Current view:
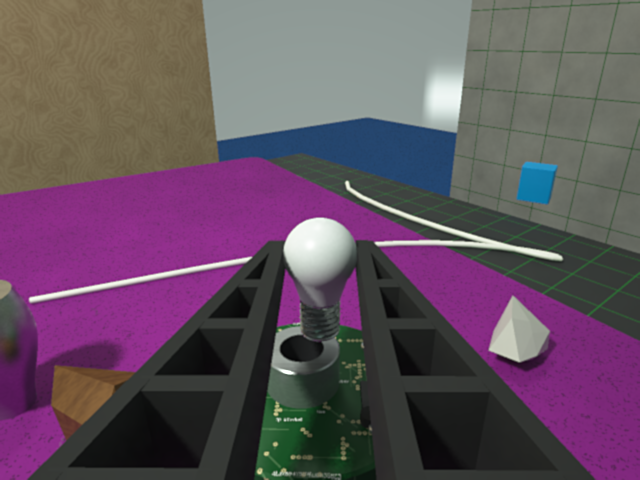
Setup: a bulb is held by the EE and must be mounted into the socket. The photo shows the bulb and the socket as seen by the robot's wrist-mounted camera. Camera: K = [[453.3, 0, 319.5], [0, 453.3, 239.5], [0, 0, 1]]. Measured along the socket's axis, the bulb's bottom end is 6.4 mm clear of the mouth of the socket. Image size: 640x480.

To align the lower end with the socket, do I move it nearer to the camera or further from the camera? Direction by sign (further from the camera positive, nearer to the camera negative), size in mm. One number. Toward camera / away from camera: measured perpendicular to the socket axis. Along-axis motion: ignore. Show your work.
Lower end at (320, 330), socket at (301, 347)
Gap along the axis ≈ 6.4 mm
Pushed straight in, it lands at (320, 347)
Its miss has a component of 0.7 px nearer to the camera
Scale that way ≈ 2.07 px/mm
Offset = 0.7 / 2.07 = 0.3 mm
Answer: 0.3

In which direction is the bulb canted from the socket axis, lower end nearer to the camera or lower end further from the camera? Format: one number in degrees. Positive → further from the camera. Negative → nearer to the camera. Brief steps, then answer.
Lower end at (320, 330)
30 mm back along its center line: (320, 238)
If it were straight, that would be at (318, 238)
The difference has a component of 0.2 px further from the camera
At about 1.52 px/mm, that's 0.2 / 1.52 = 0.1 mm
Its top leans asin(0.1 / 30) = 0° that way
Answer: 0
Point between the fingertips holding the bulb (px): (320, 252)
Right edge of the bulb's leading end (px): (339, 330)
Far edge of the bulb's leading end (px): (319, 319)
